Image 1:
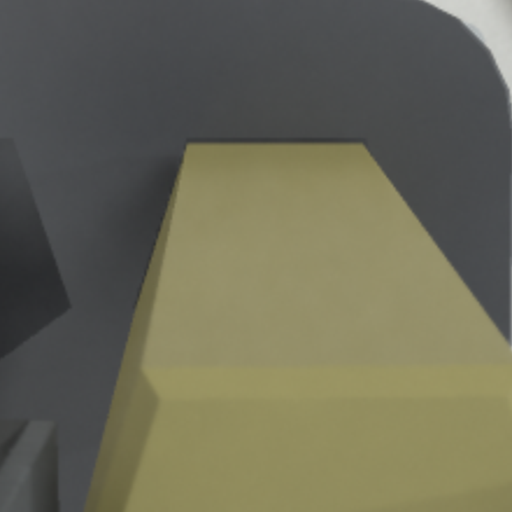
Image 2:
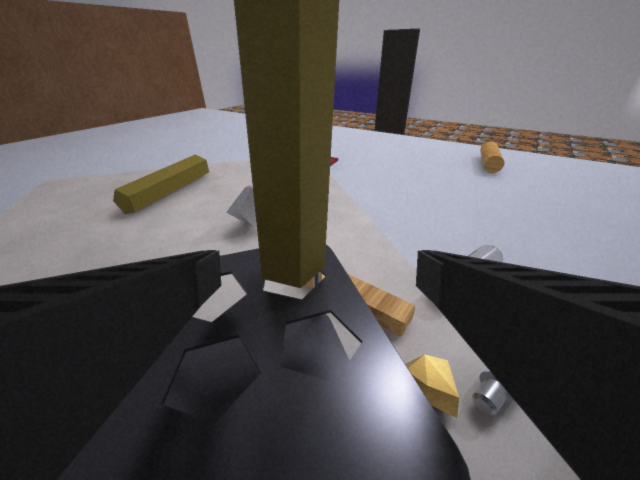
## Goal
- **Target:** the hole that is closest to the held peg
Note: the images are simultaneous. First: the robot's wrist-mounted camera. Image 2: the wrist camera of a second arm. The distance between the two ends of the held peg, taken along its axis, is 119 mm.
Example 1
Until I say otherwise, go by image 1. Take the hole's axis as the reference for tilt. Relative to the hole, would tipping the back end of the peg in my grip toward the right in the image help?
No
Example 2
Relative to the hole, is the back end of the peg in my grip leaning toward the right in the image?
Yes
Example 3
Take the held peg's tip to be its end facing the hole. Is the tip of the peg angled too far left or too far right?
Too far left
